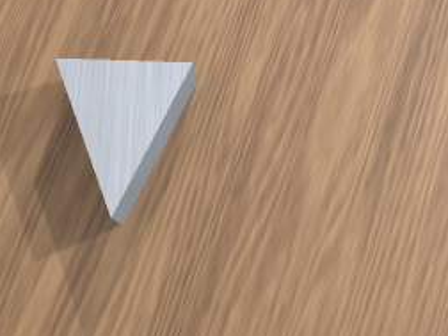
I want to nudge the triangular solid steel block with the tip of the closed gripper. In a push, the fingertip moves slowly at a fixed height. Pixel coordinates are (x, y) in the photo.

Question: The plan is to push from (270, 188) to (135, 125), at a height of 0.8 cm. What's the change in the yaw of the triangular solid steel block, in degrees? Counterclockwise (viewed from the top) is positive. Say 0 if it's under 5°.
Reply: 0
